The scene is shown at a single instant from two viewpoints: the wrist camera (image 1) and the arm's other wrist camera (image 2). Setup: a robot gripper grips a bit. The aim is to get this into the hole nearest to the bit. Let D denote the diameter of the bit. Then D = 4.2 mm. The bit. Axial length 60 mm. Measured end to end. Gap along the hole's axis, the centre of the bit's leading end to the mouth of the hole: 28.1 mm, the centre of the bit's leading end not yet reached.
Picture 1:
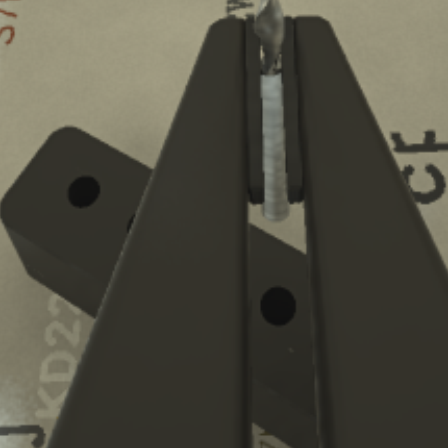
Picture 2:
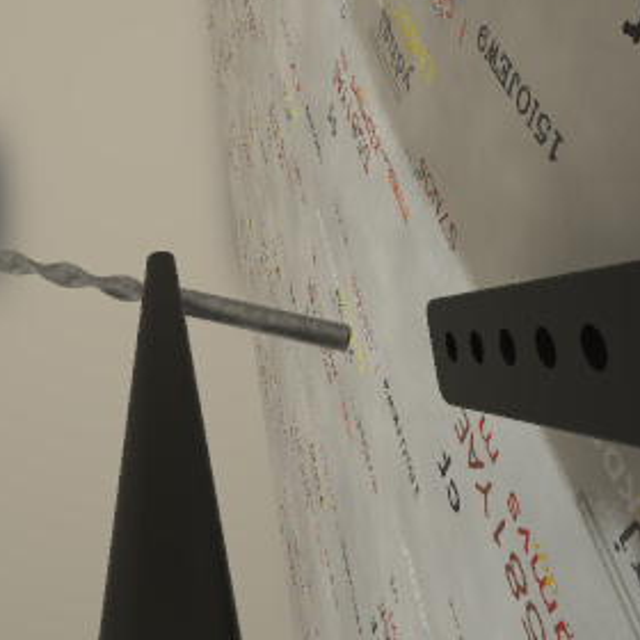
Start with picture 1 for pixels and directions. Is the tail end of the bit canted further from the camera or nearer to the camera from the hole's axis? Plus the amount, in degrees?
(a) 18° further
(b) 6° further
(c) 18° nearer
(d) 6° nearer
a
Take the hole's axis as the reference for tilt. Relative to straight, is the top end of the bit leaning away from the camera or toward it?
It leans 18 degrees away from the camera.
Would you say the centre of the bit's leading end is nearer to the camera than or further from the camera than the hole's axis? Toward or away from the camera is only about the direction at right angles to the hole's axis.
Further
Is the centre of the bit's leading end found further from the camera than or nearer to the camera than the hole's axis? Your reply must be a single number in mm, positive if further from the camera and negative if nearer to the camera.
2.6
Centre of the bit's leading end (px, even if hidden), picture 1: (276, 212)
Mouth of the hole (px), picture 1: (278, 305)
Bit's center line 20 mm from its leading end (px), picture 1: (271, 103)
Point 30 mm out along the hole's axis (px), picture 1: (274, 224)
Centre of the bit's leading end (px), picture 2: (349, 339)
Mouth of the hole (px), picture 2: (545, 347)
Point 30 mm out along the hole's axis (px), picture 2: (340, 356)
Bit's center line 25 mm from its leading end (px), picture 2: (189, 302)
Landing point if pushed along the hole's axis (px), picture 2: (538, 330)
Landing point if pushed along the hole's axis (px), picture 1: (279, 288)
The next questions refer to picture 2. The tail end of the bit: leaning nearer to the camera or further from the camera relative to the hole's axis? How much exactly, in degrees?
9° further
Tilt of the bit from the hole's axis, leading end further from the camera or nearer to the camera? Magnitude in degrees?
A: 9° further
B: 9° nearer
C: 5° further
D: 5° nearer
B
